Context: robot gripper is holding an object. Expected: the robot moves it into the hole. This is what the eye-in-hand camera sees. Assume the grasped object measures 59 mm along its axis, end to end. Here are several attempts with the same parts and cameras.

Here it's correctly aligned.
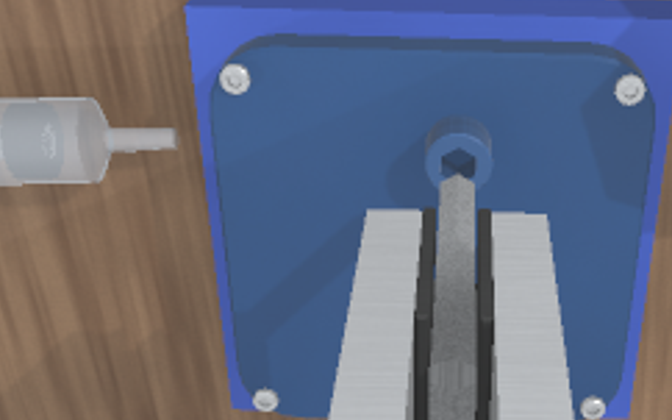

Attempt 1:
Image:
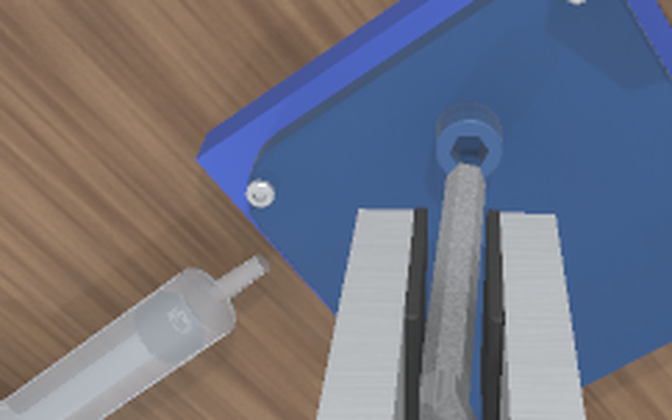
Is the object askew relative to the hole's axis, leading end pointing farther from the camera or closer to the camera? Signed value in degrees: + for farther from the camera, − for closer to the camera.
-2
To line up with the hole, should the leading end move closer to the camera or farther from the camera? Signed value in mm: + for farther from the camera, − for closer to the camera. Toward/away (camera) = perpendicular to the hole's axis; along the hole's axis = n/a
1.2
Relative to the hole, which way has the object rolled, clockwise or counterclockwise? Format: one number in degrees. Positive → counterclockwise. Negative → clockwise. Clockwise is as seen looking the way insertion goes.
-15
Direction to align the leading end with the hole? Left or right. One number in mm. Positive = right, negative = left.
0.7
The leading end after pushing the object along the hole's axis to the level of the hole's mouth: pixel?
(465, 146)

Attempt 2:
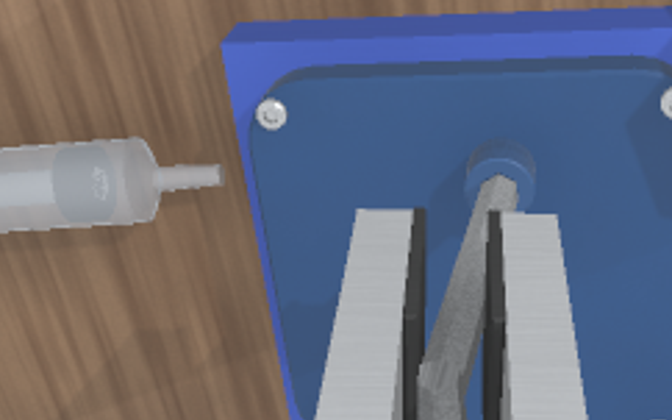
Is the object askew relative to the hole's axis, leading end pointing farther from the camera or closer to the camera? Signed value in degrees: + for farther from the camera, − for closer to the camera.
-1
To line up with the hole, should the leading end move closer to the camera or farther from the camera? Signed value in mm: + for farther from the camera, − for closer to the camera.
1.5
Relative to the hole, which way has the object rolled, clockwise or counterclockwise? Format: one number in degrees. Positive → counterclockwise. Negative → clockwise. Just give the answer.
2
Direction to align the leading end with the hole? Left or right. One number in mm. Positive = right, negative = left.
-0.2
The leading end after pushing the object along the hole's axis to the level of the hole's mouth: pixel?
(501, 183)

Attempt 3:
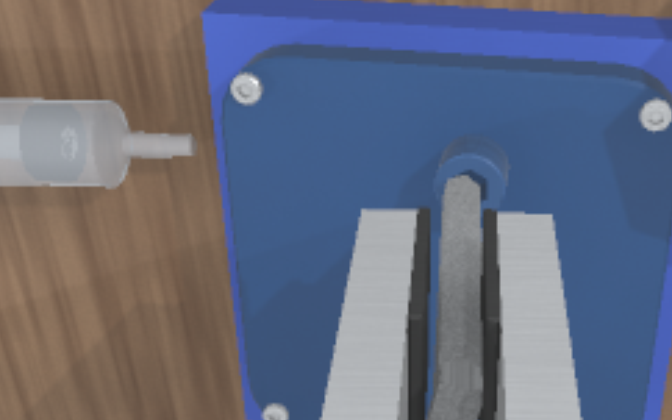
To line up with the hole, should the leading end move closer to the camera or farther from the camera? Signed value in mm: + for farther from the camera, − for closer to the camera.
-0.6
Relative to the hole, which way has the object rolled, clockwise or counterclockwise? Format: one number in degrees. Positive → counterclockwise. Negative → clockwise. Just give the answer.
-12
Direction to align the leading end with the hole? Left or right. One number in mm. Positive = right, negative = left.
1.1
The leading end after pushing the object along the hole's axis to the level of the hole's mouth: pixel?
(461, 189)

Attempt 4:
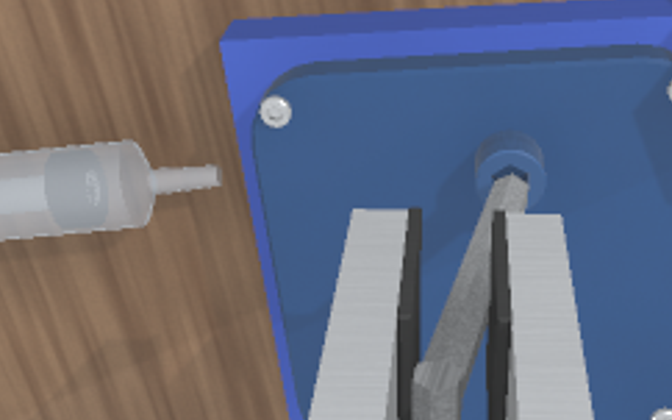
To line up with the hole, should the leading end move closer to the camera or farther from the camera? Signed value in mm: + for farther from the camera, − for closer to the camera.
0.1
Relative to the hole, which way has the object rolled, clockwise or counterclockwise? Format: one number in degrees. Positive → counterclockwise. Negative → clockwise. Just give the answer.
-5
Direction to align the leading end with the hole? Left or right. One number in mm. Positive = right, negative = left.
-0.1
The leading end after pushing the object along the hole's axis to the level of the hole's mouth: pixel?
(511, 183)

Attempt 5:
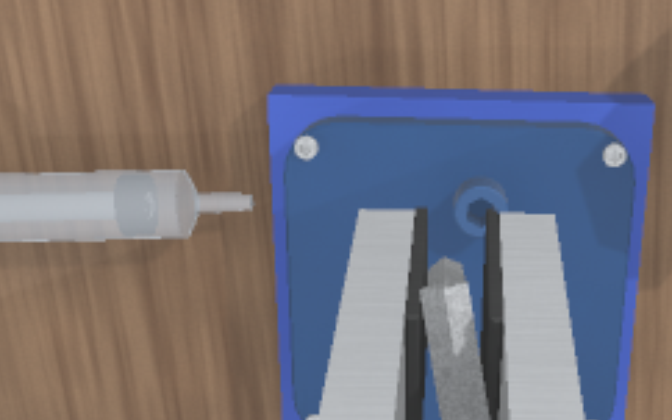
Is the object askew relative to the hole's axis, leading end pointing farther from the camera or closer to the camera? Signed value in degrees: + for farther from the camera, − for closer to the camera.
16
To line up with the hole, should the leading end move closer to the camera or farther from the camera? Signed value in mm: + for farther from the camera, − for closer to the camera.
5.9
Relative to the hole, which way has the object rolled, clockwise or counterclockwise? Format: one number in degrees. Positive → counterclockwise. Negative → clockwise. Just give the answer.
11
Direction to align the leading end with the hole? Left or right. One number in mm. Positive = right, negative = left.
6.7
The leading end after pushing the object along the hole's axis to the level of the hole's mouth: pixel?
(449, 187)

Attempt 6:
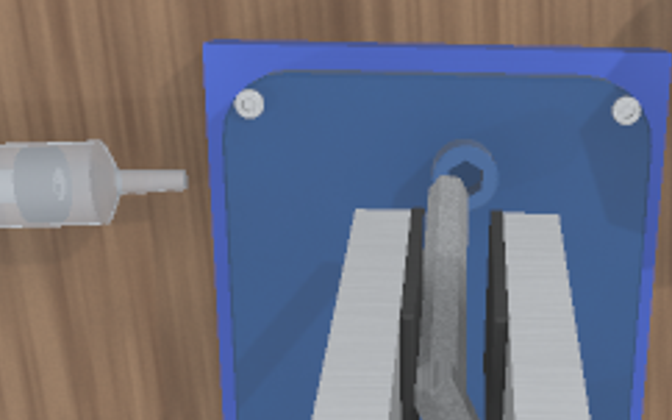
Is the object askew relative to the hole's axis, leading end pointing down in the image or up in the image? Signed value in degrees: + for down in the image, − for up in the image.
-14
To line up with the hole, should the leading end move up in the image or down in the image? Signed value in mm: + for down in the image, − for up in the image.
0.9
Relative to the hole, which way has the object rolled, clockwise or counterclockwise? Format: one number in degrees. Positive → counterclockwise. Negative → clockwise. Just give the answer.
23
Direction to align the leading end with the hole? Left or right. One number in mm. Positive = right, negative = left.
3.4
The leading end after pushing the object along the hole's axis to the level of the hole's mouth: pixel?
(446, 174)

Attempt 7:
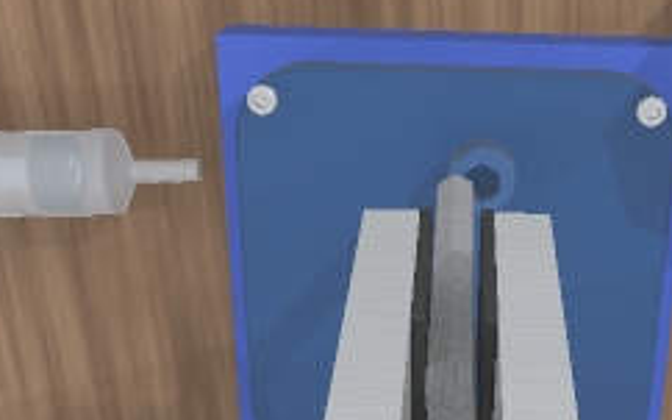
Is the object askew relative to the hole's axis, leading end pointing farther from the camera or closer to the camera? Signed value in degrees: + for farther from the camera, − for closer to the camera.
-9
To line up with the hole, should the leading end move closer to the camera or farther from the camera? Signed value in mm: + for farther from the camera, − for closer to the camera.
1.0
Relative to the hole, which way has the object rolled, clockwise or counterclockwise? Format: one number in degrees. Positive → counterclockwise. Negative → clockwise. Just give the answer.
6
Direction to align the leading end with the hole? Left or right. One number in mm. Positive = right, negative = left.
4.3
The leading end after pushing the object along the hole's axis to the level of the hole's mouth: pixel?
(456, 176)
